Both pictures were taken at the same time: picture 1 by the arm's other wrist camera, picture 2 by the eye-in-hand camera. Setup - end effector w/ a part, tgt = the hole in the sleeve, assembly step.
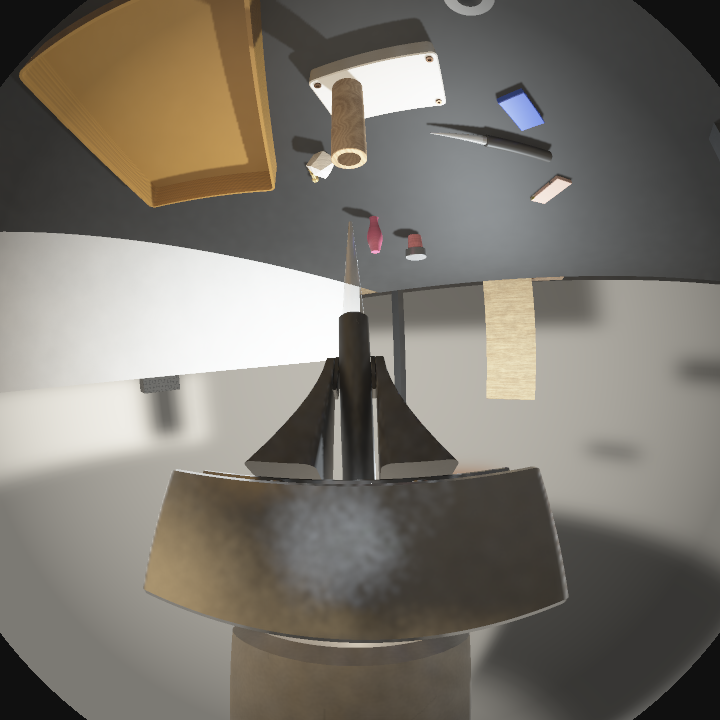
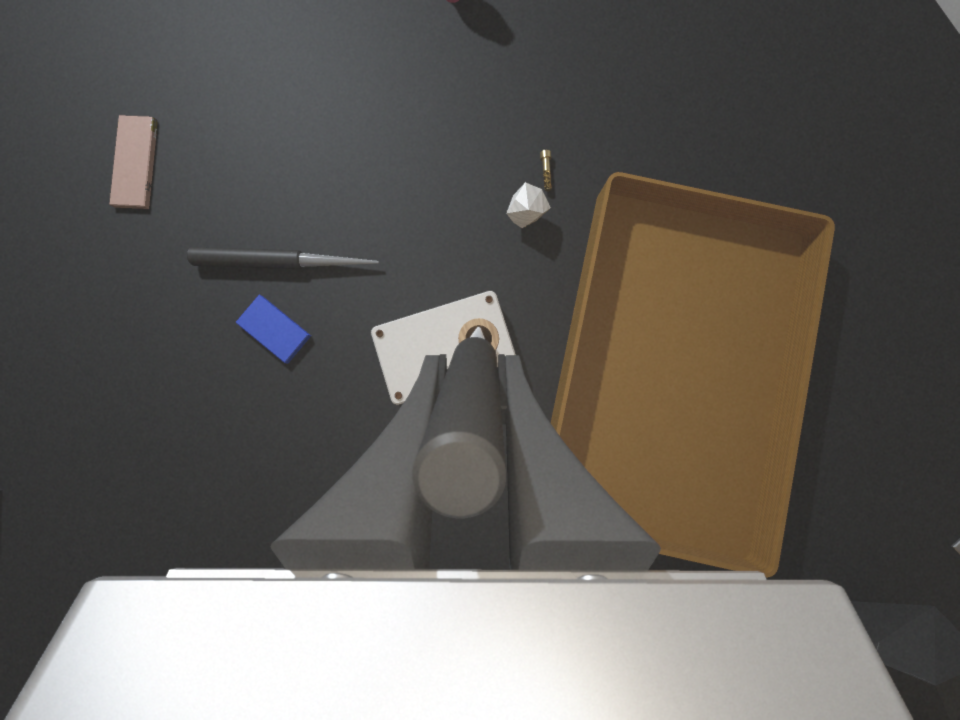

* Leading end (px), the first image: (350, 222)
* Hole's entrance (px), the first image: (349, 159)
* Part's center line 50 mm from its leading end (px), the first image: (353, 310)
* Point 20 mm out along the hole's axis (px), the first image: (349, 187)
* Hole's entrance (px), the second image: (478, 338)
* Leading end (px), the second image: (478, 329)
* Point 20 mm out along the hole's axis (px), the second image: (478, 333)
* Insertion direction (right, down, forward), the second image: [0.00, 0.07, 1.00]
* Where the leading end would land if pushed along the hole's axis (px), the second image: (478, 341)
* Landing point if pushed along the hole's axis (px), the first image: (348, 157)
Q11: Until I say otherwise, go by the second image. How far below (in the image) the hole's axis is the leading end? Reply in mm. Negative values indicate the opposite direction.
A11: 1.5
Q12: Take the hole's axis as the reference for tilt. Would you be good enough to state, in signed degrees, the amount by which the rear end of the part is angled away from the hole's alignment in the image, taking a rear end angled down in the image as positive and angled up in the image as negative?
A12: +17°
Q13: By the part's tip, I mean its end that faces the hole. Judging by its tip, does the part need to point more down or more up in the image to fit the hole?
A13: down
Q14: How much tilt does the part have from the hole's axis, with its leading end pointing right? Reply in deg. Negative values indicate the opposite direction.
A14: 1
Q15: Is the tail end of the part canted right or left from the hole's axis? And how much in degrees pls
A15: Left, 1°
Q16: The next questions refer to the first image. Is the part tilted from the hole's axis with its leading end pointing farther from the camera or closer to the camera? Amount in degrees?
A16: Farther, 17°
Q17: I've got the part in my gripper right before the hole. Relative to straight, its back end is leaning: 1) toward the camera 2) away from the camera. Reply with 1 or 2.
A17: 1
